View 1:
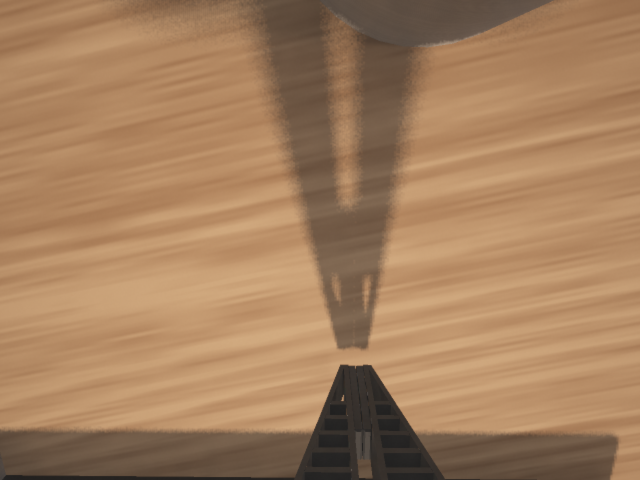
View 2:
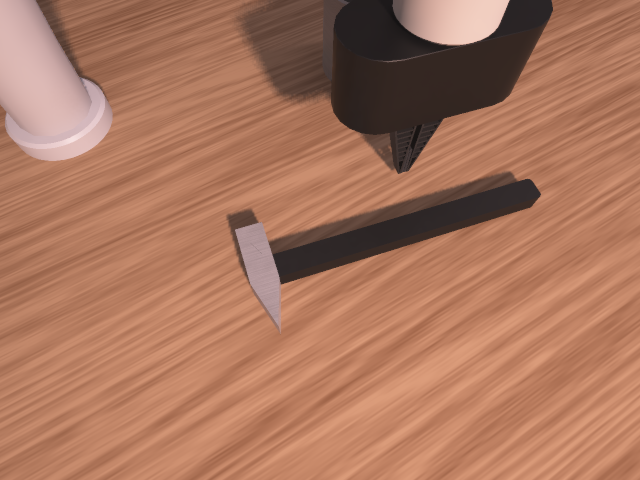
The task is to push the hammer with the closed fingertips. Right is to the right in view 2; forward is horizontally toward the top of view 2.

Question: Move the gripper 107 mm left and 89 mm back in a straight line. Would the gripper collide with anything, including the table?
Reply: Yes
